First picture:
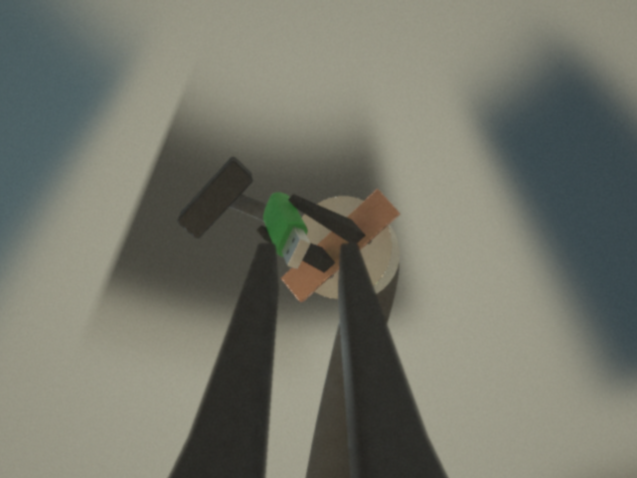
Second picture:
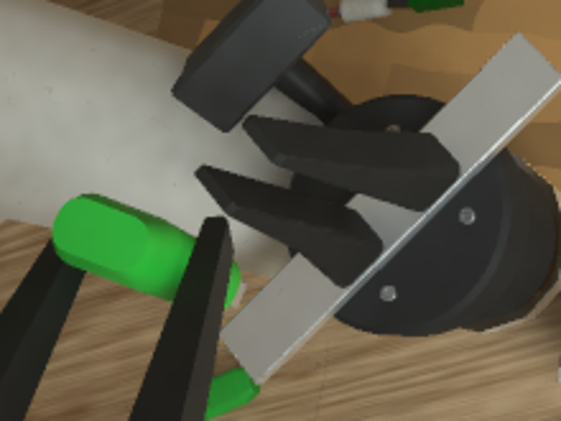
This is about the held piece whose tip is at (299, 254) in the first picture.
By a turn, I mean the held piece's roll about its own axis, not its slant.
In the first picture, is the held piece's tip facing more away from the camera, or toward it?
Toward

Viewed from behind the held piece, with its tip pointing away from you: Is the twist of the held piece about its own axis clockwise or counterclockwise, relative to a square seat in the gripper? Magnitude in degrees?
Clockwise, 22°

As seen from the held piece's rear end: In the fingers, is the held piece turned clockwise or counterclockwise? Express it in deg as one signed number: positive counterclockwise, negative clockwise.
-22
